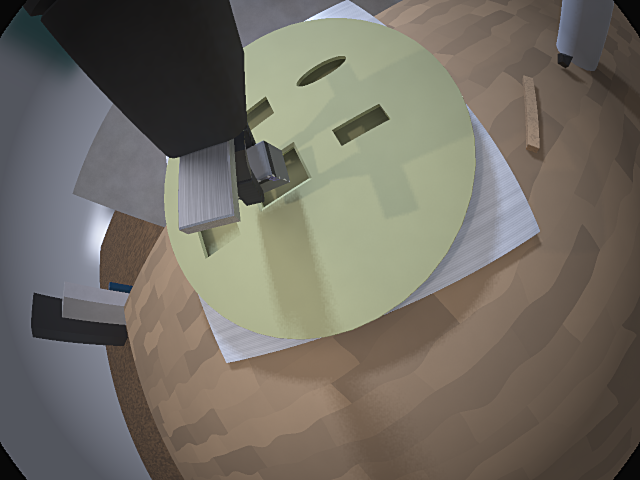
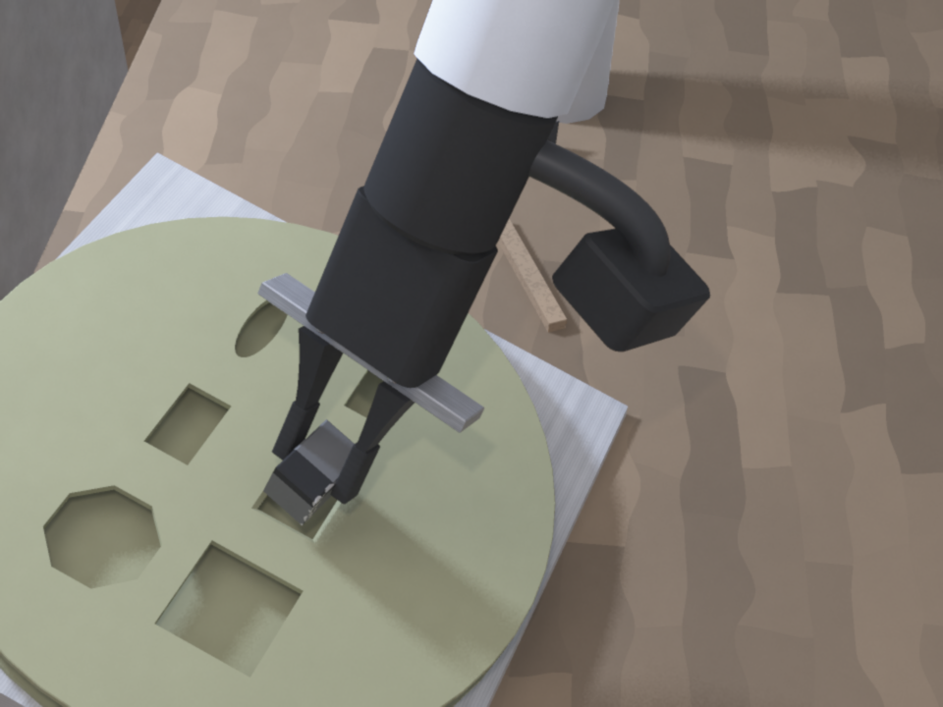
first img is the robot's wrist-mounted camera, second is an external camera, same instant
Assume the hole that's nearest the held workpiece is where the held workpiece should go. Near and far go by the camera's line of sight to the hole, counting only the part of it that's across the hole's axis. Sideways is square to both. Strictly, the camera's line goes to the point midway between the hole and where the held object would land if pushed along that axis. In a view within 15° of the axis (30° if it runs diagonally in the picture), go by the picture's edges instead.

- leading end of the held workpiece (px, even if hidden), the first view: [264, 176]
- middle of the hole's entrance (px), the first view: [276, 176]
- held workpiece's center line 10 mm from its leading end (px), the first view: [255, 173]
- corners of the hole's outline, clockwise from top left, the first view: [249, 176], [292, 145], [308, 177], [261, 207]
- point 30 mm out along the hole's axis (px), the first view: [247, 162]
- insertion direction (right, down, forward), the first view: [0.36, 0.02, 0.93]
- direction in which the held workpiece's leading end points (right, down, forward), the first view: [0.31, -0.07, 0.95]
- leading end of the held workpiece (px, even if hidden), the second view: [307, 484]
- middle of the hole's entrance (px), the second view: [307, 488]
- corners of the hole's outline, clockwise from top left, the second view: [301, 442], [355, 471], [313, 537], [257, 506]
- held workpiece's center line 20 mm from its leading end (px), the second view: [320, 462]
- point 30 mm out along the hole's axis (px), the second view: [319, 451]
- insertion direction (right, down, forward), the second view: [-0.26, 0.57, 0.78]
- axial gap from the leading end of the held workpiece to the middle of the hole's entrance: 9 mm
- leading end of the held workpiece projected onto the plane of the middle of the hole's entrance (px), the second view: [303, 495]
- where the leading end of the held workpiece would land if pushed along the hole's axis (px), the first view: [272, 179]
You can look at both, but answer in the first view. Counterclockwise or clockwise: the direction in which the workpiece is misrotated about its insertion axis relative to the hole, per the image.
clockwise
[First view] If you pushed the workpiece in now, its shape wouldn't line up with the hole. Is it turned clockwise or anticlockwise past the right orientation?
It's turned clockwise past it.
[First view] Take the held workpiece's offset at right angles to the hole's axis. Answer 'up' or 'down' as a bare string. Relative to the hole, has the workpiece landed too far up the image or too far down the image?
down
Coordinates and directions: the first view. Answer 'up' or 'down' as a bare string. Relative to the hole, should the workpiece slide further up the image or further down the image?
up
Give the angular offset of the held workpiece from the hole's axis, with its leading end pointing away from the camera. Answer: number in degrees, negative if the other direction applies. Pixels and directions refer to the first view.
5
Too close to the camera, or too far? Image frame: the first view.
Too far.
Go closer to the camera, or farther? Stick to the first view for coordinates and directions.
Closer.
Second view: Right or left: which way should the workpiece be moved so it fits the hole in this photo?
right
